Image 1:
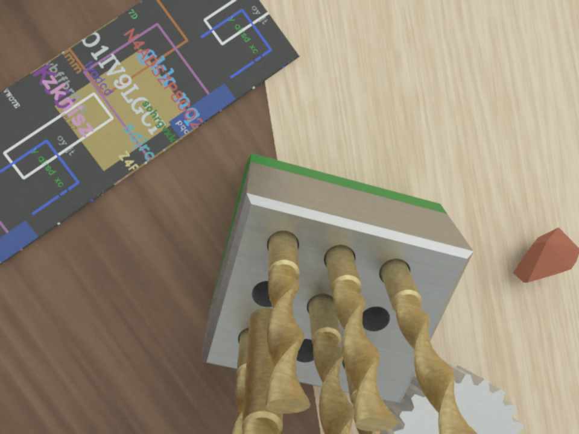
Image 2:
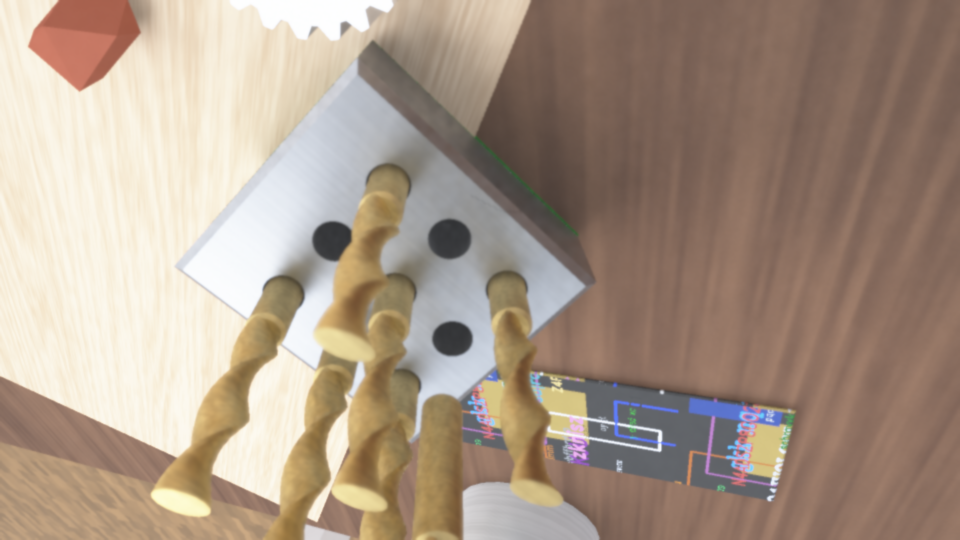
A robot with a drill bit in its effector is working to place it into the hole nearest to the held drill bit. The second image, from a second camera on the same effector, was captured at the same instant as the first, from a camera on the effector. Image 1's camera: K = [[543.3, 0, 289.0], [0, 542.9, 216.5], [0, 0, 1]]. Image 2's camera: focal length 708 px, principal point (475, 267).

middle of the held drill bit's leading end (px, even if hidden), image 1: (265, 319)
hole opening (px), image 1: (267, 294)
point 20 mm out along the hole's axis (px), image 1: (266, 352)
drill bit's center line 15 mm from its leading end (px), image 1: (263, 371)
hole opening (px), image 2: (452, 339)
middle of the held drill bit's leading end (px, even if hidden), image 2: (442, 407)
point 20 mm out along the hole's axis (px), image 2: (451, 411)
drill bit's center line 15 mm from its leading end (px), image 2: (439, 477)
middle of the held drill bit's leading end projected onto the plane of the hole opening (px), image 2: (443, 356)
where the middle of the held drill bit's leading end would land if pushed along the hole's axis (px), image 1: (266, 279)
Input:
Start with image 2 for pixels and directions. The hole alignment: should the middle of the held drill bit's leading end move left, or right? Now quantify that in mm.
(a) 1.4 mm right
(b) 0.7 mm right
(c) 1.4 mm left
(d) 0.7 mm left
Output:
a
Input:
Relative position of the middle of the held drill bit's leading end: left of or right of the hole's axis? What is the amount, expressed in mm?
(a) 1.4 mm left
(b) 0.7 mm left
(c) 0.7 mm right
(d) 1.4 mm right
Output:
a
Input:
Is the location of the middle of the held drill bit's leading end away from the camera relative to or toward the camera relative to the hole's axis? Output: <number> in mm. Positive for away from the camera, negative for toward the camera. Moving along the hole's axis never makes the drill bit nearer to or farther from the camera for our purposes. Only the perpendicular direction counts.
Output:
3.3
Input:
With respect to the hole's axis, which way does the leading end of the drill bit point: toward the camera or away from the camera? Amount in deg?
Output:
0°
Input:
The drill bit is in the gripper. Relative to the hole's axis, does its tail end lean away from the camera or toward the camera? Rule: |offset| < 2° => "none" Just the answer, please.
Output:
none
